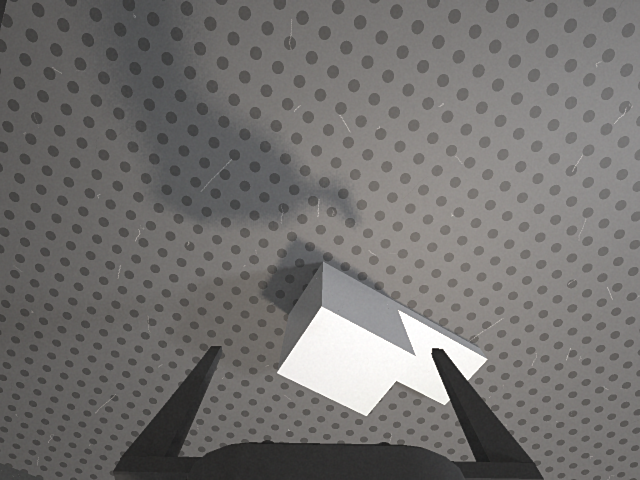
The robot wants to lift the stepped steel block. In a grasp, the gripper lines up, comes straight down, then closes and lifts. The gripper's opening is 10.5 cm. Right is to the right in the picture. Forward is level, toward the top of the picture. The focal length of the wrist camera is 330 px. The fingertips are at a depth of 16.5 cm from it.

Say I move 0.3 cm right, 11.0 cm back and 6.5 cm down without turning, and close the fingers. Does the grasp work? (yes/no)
no
